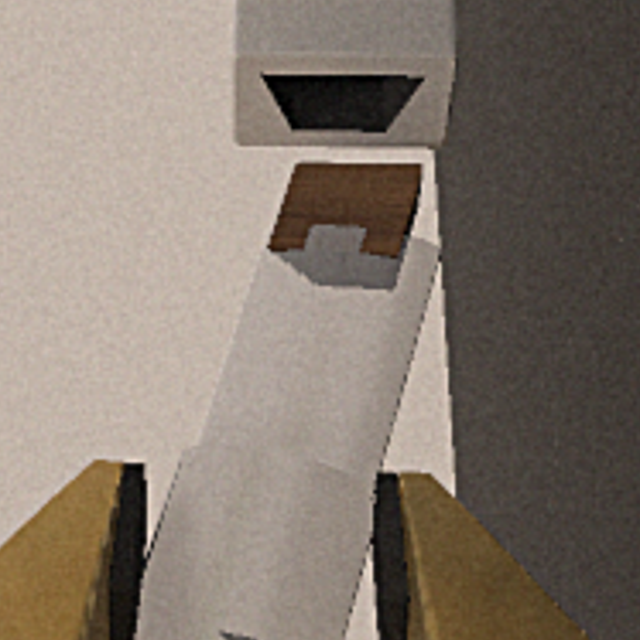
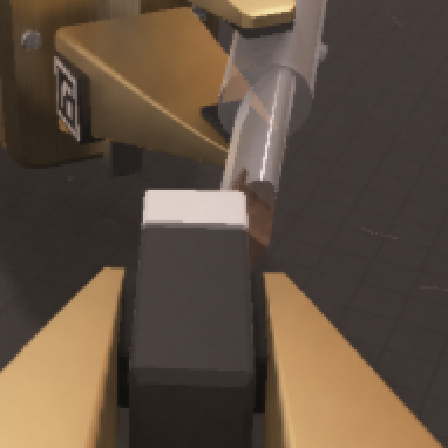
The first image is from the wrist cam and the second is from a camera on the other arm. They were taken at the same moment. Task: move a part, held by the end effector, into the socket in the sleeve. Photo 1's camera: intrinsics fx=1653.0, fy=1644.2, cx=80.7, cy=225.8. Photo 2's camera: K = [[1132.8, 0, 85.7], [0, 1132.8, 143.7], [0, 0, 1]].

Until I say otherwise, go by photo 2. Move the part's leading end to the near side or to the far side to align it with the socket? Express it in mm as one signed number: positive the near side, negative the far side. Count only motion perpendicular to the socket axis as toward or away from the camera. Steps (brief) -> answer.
Photo 2: tip at (235, 253), socket at (194, 253)
Photo 1: tip at (370, 181), socket at (340, 103)
Let g be the gap along the axis, d the offset away from photo 2's camera, and s the offset to the right in photo 2
s ≈ 6.4 mm
In photo 2 it looks 0.1 mm out along the axis: 0.57 g - 0.82 d + 0.03 s = 0.1
In photo 1 it looks 8.2 mm out along the axis: 0.74 g + 0.06 d + 0.67 s = 8.2
Solving: g = 5.0 mm, d = 3.6 mm
Final answer: 3.6
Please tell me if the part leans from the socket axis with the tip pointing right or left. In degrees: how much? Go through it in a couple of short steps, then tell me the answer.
Tip at (235, 253)
50 mm back along its center line: (274, 51)
If it were straight, that would be at (230, 107)
The difference has a component of 42.6 px right
At about 5.3 px/mm, that's 42.6 / 5.3 = 8.0 mm
Its rear end leans asin(8.0 / 50) = 9° that way, so its tip points left
Final answer: left, 9°
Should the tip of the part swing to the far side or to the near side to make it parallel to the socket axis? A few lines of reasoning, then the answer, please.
Tip at (235, 253)
50 mm back along its center line: (274, 51)
If it were straight, that would be at (230, 107)
The difference has a component of 60.4 px to the near side
At about 4.72 px/mm, that's 60.4 / 4.72 = 12.8 mm
Its rear end leans asin(12.8 / 50) = 15° that way, so its tip points to the far side
Final answer: near side
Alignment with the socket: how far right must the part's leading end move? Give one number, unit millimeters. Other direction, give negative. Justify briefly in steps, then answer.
Tip at (235, 253), socket at (194, 253)
Gap along the axis ≈ 5.0 mm
Pushed straight in, it lands at (236, 272)
Its miss has a component of 42.3 px right
Scale that way ≈ 6.62 px/mm
Offset = 42.3 / 6.62 = 6.4 mm
Final answer: -6.4
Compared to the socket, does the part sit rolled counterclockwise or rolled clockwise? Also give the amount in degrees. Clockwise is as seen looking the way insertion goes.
counterclockwise, 22°
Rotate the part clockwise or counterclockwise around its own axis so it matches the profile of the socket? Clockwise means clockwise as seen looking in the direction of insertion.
clockwise
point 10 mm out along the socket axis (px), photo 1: (341, 177)
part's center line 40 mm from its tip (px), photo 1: (262, 530)
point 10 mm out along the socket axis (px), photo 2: (194, 217)
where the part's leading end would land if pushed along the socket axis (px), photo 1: (369, 145)
